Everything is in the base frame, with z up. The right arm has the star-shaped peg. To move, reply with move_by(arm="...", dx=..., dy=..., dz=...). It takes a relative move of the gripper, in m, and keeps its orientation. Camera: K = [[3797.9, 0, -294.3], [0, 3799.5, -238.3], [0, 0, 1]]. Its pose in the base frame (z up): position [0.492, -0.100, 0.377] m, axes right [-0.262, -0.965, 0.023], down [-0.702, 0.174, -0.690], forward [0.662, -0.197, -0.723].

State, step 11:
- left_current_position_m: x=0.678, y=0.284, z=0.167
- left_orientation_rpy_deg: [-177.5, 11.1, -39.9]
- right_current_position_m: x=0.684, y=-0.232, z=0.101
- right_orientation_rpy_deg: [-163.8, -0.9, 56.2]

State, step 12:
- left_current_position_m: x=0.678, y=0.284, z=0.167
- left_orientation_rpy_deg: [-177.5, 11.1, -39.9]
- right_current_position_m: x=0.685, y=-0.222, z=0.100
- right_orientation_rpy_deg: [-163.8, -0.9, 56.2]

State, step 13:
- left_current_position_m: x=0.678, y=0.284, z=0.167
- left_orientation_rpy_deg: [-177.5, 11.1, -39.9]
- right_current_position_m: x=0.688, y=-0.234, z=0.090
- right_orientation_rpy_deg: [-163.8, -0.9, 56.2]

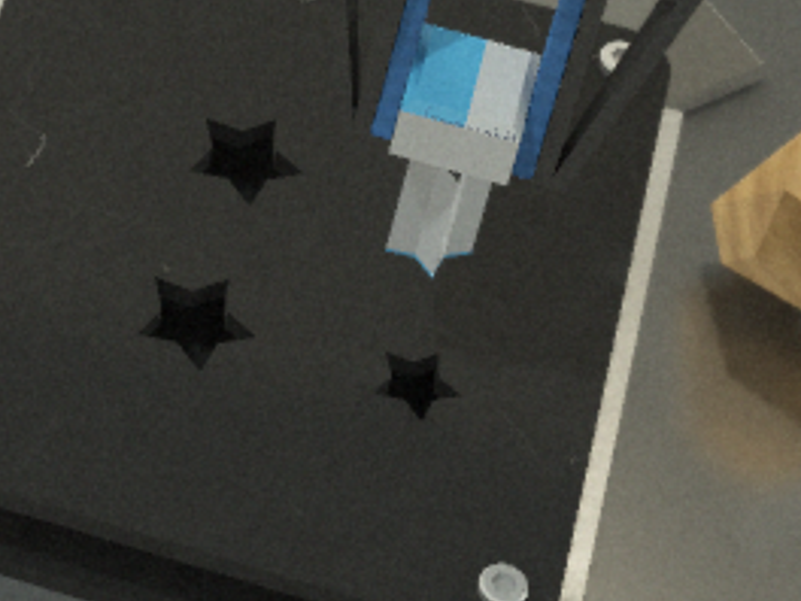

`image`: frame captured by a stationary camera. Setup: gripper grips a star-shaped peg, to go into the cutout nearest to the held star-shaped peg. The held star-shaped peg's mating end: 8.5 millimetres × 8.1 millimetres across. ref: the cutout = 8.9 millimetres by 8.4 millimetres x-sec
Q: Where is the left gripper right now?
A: x=0.678, y=0.284, z=0.167
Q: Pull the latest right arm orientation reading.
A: [-163.8, -0.9, 56.2]
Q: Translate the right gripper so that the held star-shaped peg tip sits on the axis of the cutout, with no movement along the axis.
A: move_by(arm="right", dx=-0.005, dy=0.000, dz=0.000)
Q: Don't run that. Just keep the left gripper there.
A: move_by(arm="left", dx=0.000, dy=0.000, dz=0.000)
